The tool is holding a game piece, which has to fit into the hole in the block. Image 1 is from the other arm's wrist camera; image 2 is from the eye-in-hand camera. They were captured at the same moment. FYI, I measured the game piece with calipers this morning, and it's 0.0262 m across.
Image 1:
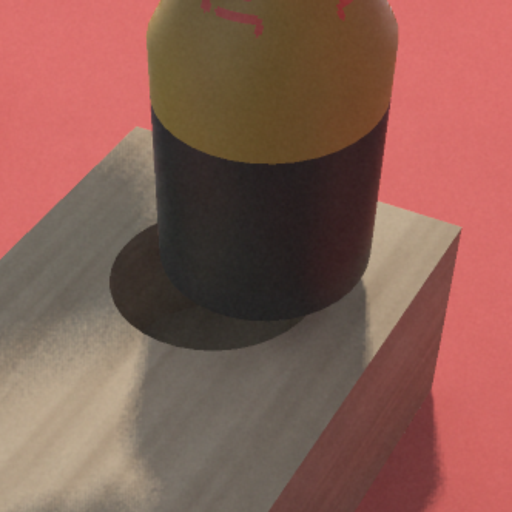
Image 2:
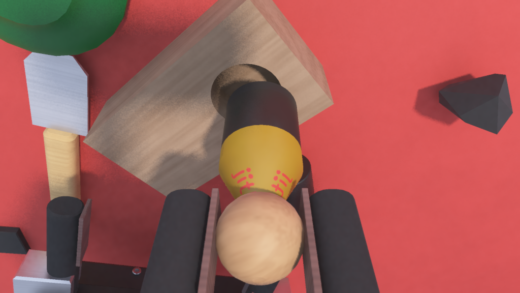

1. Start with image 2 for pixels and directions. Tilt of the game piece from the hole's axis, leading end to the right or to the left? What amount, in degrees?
right, 1.0°
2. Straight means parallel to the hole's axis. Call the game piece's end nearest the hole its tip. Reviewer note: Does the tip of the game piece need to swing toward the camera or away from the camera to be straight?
The tip needs to swing 3.3° away from the camera.
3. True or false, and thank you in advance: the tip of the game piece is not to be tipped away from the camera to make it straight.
False
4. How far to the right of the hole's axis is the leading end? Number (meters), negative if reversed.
+0.0057
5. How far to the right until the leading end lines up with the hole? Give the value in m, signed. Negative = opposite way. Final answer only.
-0.0057
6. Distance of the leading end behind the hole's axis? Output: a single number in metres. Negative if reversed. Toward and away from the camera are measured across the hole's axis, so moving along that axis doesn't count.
+0.0026
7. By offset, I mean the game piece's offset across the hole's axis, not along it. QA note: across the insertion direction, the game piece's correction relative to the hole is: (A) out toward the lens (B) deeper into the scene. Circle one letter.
A
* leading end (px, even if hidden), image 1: (264, 247)
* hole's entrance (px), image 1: (214, 276)
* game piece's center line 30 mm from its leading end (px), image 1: (271, 33)
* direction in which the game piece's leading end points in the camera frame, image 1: [0.06, 0.60, 0.80]
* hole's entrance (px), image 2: (246, 96)
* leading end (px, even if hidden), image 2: (261, 110)
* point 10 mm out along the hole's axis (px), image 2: (246, 111)
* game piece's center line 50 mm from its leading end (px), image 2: (260, 225)
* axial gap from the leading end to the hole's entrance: 0.0050 m
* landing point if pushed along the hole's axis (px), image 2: (261, 102)
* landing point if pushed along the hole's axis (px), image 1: (263, 278)
